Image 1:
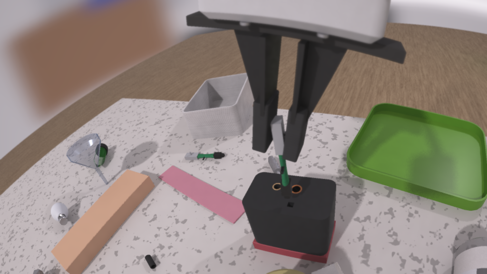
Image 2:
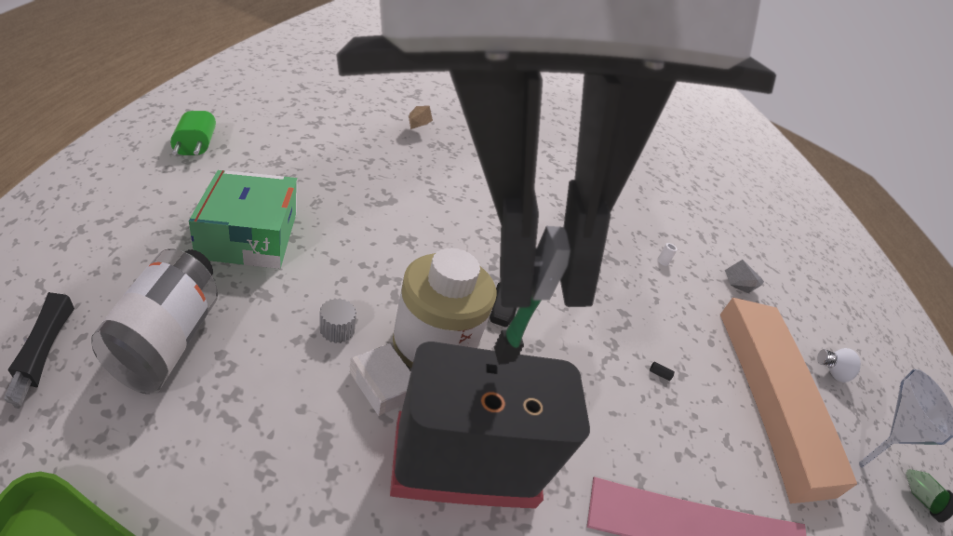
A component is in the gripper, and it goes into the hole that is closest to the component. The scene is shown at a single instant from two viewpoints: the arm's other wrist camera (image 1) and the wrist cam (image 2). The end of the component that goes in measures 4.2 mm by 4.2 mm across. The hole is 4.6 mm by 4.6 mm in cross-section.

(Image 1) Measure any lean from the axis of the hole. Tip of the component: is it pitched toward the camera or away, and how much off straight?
Toward, 3°

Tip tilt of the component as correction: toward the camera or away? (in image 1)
As correction, the tip should be tilted 3° away from the camera.

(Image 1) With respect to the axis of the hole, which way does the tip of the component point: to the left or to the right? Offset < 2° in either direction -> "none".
none

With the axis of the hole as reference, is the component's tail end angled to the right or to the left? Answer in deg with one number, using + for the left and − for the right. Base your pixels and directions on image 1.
-1

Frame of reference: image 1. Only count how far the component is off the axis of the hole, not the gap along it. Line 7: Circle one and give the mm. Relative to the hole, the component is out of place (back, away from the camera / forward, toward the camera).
Back, away from the camera, 1.7 mm

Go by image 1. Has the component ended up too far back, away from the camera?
Yes

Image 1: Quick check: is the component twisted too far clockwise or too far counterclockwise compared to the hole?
counterclockwise

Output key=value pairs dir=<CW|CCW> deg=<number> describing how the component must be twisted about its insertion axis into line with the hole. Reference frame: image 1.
dir=CW deg=12

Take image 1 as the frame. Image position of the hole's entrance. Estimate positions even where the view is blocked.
(290, 204)

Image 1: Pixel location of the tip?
(287, 197)

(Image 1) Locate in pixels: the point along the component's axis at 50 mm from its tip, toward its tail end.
(279, 139)

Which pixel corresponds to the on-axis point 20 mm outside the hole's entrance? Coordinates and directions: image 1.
(287, 186)

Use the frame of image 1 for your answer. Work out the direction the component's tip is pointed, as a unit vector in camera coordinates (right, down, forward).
[0.19, 0.84, 0.50]

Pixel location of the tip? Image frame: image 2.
(501, 361)

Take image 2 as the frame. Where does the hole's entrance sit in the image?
(491, 368)

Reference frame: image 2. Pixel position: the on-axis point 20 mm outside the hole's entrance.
(506, 336)

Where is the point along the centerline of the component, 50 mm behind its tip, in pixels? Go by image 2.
(545, 270)

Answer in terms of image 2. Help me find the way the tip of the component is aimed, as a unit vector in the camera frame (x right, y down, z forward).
[-0.24, 0.70, 0.67]

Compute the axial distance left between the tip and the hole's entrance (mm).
6.6 mm

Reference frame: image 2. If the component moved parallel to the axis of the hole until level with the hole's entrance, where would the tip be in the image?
(496, 371)

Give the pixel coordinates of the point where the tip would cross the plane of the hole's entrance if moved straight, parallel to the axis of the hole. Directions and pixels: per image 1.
(288, 203)
